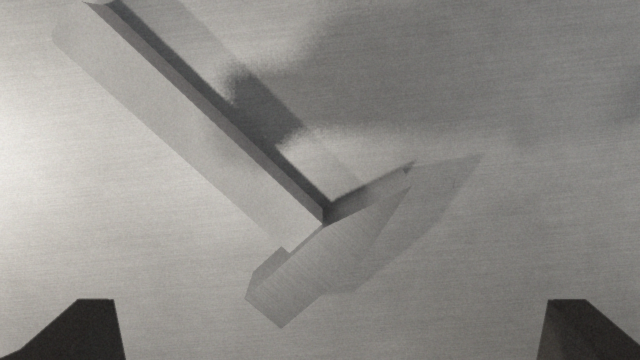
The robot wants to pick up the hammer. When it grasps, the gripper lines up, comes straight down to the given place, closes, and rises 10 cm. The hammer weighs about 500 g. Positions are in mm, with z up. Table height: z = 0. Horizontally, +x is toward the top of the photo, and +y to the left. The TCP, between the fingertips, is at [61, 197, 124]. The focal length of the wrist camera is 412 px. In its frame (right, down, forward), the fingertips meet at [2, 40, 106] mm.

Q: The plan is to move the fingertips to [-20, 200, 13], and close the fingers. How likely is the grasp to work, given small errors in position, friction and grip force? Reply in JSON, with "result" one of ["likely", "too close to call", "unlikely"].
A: {"result": "unlikely"}
